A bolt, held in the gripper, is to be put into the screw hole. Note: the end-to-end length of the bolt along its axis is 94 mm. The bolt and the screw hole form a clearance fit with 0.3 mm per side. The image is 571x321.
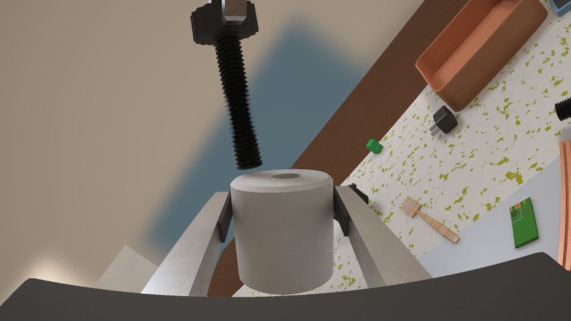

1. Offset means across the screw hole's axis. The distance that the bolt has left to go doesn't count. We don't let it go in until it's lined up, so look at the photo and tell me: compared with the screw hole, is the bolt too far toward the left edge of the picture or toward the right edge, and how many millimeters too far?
Toward the left edge, 20.5 mm
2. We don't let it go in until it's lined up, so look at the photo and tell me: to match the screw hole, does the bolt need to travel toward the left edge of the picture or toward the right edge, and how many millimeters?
Toward the right edge, 20.5 mm
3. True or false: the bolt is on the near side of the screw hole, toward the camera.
False
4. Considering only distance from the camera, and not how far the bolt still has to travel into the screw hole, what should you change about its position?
Move it closer to the camera
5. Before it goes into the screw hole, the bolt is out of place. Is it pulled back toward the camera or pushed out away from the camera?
Pushed out
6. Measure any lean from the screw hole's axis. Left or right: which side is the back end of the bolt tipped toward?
Left
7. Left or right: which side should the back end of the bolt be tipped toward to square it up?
Right
